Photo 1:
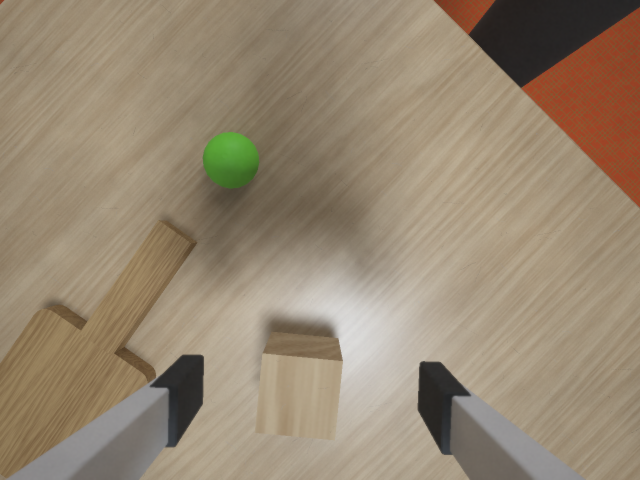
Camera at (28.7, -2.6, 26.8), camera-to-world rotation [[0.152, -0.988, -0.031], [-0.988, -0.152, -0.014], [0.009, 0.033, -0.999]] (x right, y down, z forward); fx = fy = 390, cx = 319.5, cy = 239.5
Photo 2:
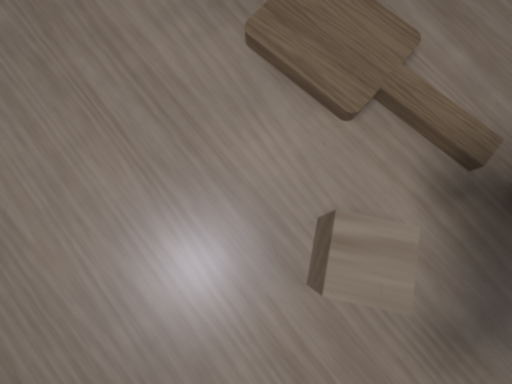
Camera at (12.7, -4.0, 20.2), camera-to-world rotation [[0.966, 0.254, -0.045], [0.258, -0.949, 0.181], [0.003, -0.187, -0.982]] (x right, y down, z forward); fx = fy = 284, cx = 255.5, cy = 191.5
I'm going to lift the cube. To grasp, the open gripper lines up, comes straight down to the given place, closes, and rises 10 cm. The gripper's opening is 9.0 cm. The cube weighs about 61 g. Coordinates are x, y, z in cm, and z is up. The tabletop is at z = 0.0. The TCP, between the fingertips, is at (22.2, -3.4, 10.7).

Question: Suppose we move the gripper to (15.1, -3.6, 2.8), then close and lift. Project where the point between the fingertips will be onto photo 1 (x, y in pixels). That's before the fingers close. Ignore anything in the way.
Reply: (299, 445)

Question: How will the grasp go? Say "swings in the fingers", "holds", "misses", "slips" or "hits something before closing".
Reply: misses

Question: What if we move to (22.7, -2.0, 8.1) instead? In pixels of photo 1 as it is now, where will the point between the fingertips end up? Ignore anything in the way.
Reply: (285, 348)

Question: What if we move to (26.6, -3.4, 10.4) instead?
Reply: (327, 279)
